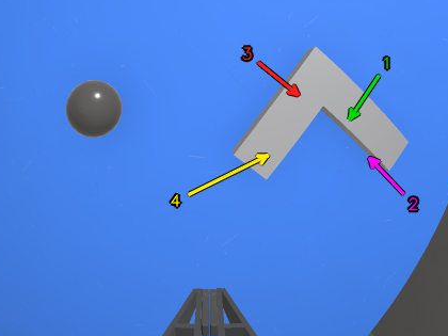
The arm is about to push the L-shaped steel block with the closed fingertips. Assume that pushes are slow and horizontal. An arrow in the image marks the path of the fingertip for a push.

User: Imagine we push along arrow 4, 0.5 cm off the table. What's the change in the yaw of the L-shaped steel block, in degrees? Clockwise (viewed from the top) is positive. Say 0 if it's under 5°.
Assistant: 0
